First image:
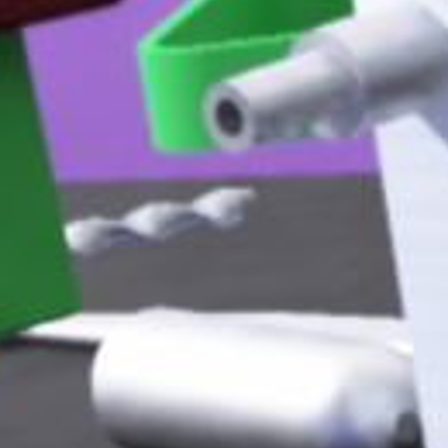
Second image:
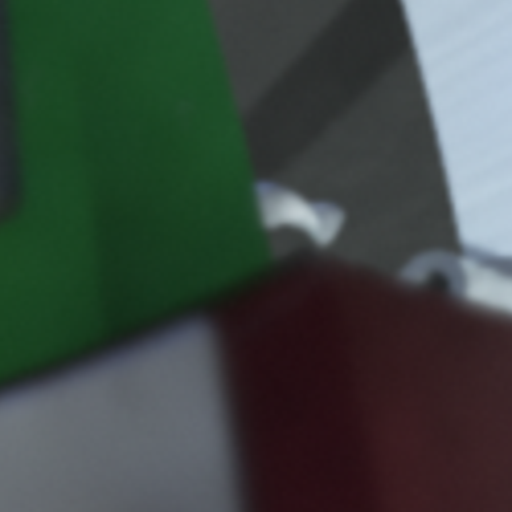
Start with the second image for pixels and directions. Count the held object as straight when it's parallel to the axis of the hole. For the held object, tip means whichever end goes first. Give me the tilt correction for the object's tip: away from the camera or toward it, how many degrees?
Toward the camera, 5°
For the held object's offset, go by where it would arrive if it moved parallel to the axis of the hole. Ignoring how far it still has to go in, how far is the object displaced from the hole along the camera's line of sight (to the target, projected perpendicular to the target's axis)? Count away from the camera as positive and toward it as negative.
+8.9 mm
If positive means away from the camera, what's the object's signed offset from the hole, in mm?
+8.9 mm
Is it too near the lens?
No
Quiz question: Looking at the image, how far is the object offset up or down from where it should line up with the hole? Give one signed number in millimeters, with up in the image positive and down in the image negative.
+2.3 mm
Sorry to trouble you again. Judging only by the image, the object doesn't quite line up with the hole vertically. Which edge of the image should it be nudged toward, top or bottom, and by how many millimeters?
Bottom, 2.3 mm
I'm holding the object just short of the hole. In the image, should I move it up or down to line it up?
down
